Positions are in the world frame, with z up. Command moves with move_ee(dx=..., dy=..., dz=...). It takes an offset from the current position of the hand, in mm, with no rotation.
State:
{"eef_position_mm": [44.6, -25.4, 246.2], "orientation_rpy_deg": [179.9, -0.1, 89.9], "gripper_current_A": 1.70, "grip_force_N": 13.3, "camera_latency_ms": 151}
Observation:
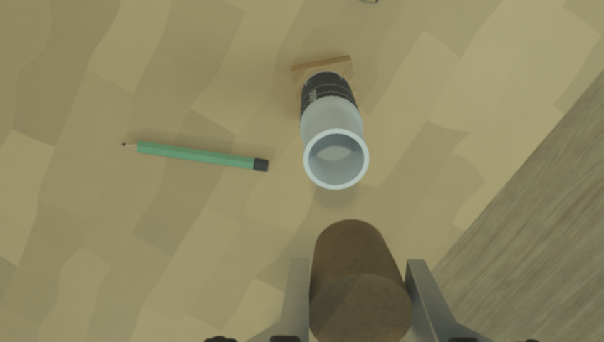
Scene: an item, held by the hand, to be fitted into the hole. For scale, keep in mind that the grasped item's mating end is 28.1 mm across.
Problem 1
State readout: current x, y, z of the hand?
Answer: [44.6, -25.4, 246.2]
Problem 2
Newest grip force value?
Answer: 13.3 N
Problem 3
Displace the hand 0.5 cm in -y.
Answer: move_ee(dx=0.0, dy=-5.0, dz=0.0)
